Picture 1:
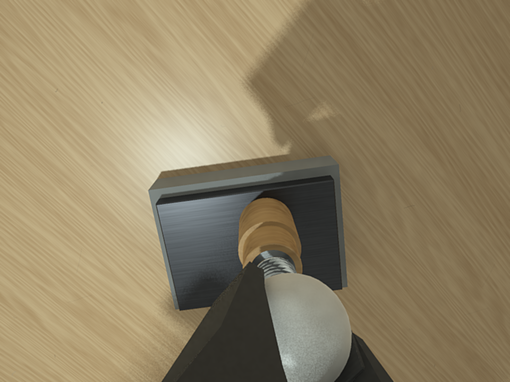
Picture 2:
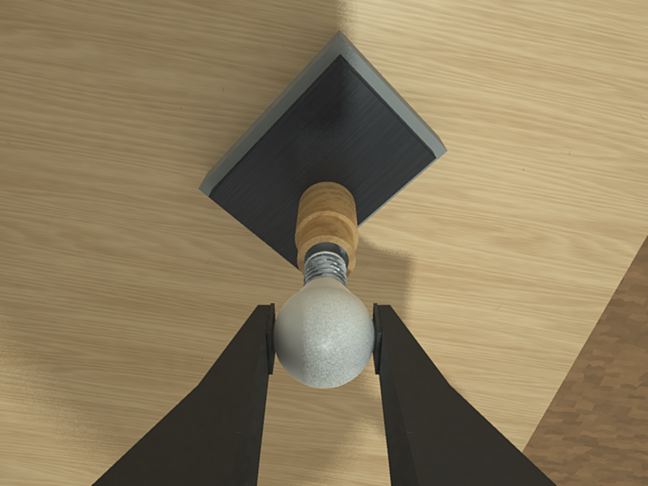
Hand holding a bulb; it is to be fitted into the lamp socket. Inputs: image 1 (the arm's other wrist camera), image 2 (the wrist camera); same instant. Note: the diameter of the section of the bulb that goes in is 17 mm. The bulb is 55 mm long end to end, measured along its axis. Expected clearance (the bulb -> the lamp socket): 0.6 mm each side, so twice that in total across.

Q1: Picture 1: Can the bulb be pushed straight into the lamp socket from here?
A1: No. Tilt the bulb's tail end 4 deg left and 4 deg farther from the camera, pivoting on its leading end. Then guide it straight in.
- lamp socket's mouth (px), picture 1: (272,270)
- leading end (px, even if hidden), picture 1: (274,276)
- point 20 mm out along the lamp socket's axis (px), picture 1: (276,299)
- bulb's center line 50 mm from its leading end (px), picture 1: (300,359)
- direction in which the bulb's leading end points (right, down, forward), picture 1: [-0.09, -0.23, 0.97]
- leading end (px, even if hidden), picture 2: (325,266)
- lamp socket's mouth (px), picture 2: (326,261)
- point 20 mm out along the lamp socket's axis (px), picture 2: (326,290)
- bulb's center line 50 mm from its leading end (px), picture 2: (323,364)
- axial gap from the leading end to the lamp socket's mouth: 3.9 mm
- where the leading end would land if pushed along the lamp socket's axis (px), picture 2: (325,261)
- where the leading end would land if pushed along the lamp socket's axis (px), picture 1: (273,271)
